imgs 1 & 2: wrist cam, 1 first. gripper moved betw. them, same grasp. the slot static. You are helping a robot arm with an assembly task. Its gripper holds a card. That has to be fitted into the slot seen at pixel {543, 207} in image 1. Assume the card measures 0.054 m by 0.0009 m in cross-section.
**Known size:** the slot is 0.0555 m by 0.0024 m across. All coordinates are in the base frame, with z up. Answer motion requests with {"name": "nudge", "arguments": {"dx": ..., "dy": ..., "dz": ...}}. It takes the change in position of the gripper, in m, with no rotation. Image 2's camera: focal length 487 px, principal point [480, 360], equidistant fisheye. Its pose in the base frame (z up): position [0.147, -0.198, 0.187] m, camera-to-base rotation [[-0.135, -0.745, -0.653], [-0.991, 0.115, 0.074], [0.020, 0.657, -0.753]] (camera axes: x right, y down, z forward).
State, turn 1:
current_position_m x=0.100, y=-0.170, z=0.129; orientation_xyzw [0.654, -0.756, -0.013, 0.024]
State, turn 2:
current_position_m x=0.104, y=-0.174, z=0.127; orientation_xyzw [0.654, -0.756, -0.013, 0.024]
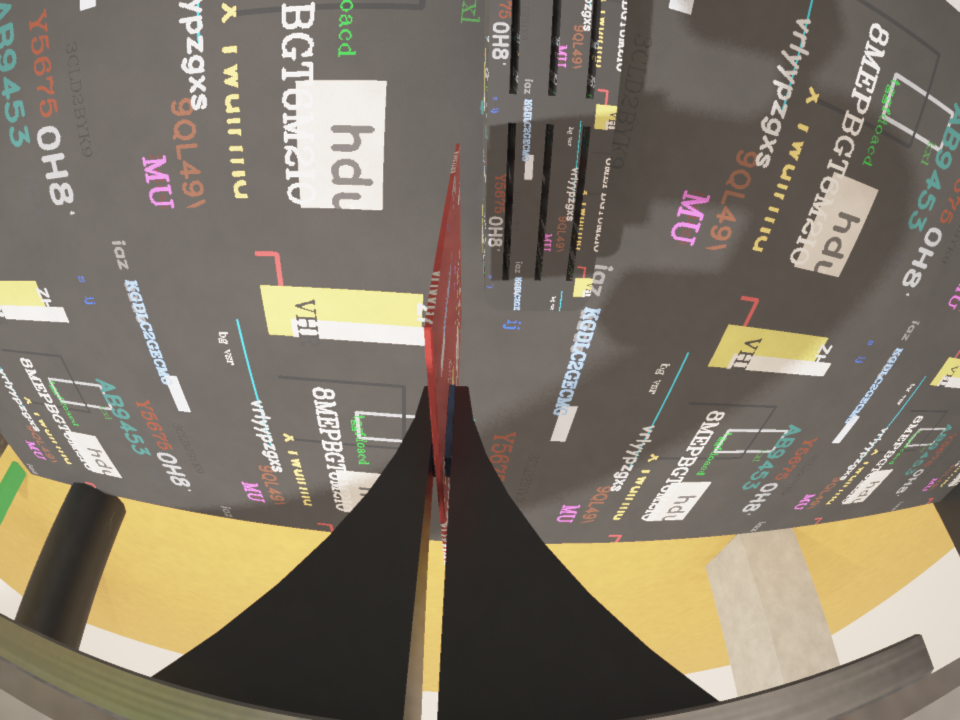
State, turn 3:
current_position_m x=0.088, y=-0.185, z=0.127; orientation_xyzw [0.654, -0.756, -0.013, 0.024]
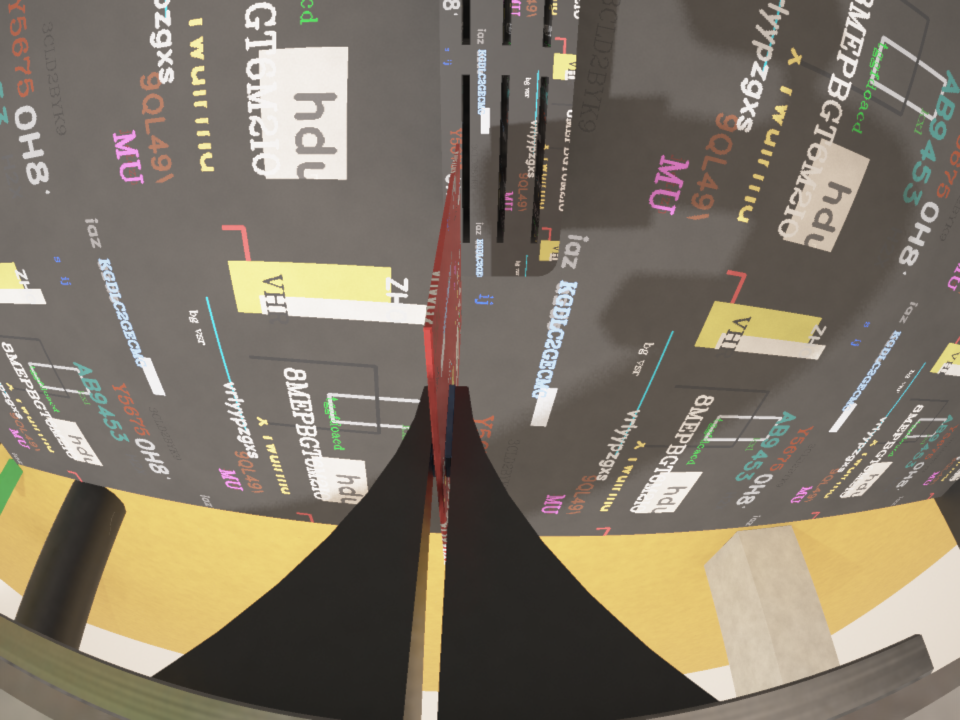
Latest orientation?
[0.654, -0.756, -0.013, 0.024]
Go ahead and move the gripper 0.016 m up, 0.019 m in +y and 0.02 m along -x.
{"name": "nudge", "arguments": {"dx": -0.020, "dy": 0.019, "dz": 0.016}}
